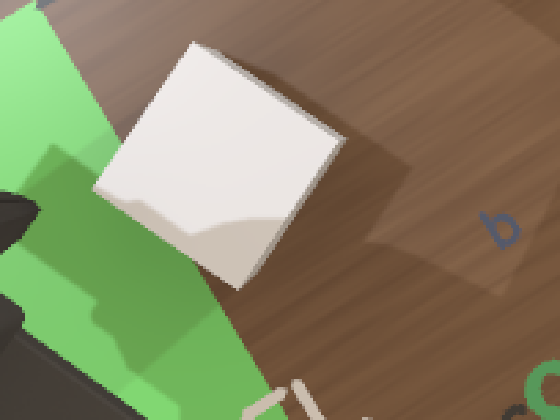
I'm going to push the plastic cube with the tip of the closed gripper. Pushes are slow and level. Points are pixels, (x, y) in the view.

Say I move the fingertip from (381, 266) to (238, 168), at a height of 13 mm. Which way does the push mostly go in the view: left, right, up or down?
left

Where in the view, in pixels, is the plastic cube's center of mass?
(226, 163)

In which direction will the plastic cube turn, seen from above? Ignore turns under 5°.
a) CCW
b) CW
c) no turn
c
